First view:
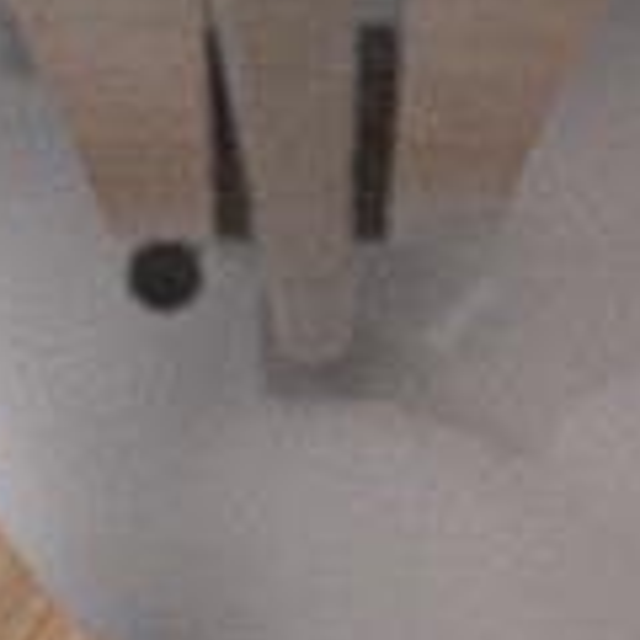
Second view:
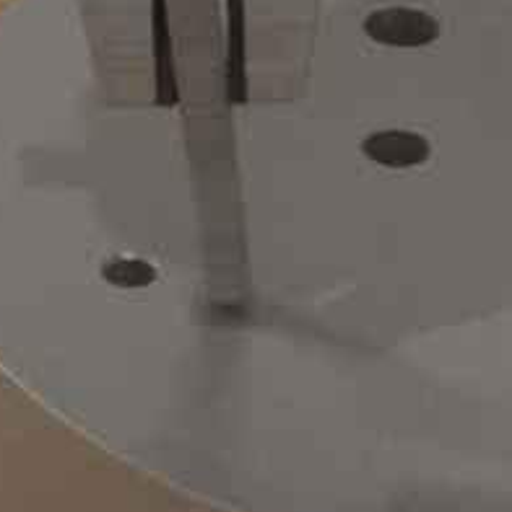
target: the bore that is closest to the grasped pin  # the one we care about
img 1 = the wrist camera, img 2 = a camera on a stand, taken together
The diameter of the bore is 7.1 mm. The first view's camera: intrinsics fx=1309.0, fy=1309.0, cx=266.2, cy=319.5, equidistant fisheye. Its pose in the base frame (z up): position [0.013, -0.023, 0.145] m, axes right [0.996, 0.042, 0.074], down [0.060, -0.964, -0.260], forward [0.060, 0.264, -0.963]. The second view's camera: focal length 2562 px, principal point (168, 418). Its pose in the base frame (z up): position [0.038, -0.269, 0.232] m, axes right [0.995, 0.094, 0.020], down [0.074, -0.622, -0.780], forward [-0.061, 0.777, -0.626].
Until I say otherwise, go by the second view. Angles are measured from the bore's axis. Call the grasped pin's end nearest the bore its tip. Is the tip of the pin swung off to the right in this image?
Yes.

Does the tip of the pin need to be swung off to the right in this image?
No.

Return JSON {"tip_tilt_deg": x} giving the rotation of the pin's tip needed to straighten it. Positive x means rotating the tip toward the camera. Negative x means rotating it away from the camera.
{"tip_tilt_deg": -2}

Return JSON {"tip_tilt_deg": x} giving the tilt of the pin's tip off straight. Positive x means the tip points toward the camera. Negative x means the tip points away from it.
{"tip_tilt_deg": 2}

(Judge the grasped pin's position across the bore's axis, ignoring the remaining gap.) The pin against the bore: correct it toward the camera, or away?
away

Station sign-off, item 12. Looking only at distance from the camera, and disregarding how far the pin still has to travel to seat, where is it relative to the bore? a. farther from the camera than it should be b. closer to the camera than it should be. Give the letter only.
b
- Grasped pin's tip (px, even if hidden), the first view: (315, 331)
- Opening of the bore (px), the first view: (166, 272)
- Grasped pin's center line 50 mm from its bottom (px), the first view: (289, 70)
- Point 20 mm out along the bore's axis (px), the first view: (166, 194)
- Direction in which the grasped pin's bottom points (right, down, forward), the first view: [0.06, 0.29, 0.96]
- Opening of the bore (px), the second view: (130, 269)
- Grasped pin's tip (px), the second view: (228, 294)
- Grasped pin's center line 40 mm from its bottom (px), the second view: (196, 29)
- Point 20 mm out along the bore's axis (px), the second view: (131, 144)
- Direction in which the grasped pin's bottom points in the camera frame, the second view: [0.12, 0.80, 0.59]
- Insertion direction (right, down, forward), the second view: [-0.02, 0.78, 0.63]
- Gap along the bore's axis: 0.4 mm
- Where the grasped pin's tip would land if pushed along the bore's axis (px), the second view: (228, 297)
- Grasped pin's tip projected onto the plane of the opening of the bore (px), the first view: (314, 332)
